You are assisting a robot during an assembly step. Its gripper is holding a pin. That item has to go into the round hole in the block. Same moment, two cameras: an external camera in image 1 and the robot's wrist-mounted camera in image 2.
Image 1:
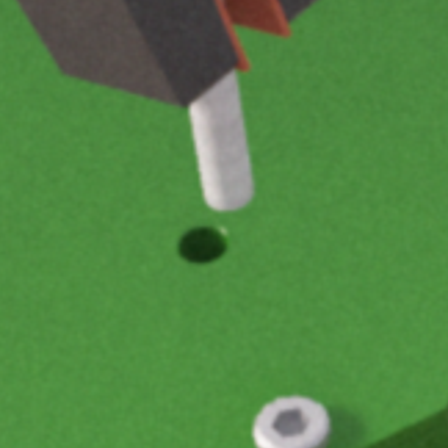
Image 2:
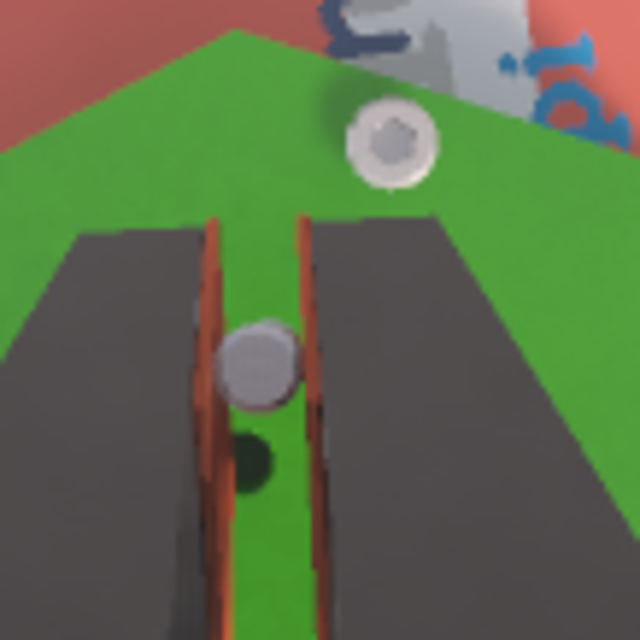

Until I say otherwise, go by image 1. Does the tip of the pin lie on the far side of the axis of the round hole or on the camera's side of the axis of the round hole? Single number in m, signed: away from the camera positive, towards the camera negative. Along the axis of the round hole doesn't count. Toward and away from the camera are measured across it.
-0.0076

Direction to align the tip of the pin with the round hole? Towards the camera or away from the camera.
away

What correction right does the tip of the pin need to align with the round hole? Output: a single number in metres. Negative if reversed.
-0.0030

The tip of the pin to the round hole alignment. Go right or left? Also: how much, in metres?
left, 0.0030 m
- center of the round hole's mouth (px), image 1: [203, 243]
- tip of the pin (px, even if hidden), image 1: [230, 195]
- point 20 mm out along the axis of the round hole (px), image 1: [176, 92]
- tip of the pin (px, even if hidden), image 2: [269, 352]
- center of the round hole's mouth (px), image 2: [241, 462]
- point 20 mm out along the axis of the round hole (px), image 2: [233, 484]
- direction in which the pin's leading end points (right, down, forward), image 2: [0.03, -0.09, 1.00]
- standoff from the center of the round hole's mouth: 0.0140 m
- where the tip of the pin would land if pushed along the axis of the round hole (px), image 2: [272, 349]
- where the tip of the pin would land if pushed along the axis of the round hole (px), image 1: [247, 300]
